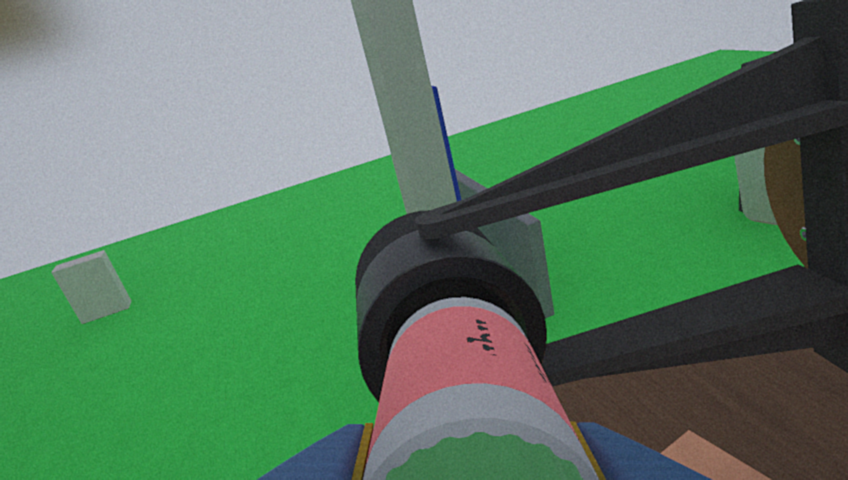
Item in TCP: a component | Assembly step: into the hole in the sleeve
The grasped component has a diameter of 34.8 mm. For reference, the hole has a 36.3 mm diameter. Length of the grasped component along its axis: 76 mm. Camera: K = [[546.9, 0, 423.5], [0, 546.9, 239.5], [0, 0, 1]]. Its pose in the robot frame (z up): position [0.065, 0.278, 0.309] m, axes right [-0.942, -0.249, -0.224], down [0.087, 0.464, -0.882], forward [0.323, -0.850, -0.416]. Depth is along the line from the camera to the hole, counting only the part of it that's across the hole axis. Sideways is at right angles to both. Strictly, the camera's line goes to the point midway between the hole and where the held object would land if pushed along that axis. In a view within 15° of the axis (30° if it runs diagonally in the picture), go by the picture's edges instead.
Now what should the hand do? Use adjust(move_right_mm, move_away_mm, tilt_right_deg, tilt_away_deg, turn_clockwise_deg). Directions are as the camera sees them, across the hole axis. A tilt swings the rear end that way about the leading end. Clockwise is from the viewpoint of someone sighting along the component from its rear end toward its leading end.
adjust(0.3, 2.2, 5, 10, 0)

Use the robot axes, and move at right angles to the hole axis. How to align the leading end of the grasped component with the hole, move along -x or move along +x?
-x

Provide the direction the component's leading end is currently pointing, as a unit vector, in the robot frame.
[0.29, -0.92, -0.28]

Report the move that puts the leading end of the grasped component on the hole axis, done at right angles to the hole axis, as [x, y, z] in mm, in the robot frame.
[-0.6, 0.0, -2.1]

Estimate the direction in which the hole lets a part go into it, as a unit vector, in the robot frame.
[0.41, -0.90, -0.12]

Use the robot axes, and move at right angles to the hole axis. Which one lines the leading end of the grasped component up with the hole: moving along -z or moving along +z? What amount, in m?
-z, 0.0021 m

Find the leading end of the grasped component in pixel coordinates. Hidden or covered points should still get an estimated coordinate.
(460, 364)

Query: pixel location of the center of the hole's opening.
(454, 347)

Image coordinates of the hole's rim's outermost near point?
(431, 289)

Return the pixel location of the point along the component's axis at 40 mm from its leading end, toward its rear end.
(471, 452)

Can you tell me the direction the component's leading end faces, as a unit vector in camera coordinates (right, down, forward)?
[0.01, -0.16, 0.99]

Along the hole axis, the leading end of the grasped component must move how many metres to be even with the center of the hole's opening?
0.0126 m

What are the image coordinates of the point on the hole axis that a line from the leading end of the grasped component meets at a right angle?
(464, 370)

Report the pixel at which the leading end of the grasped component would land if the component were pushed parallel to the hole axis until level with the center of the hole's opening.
(450, 340)
